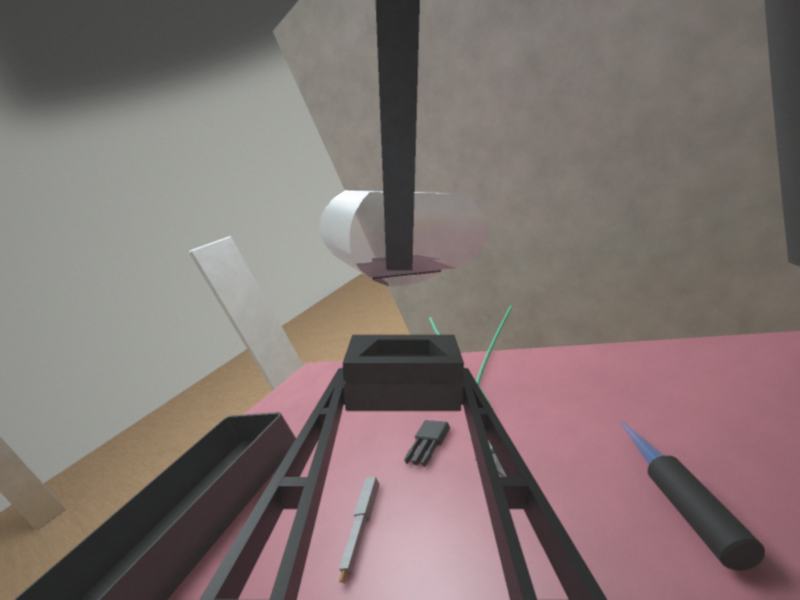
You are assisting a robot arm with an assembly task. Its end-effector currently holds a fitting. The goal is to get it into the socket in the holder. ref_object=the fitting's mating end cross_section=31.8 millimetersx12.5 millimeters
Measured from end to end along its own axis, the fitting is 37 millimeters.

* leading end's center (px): (401, 283)
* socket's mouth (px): (403, 347)
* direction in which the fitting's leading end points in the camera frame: [-0.02, 0.95, 0.30]
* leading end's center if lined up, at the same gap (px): (403, 286)
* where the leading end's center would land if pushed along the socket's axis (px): (401, 343)
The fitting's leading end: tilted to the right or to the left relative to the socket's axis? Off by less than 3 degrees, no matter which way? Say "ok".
ok
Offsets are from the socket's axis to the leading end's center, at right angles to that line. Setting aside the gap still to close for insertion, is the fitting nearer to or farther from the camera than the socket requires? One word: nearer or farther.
farther
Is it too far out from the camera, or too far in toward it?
Too far out from the camera, 4.4 mm.
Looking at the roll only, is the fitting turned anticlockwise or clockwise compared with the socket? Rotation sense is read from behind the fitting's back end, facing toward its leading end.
anticlockwise
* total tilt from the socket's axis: 1 degree
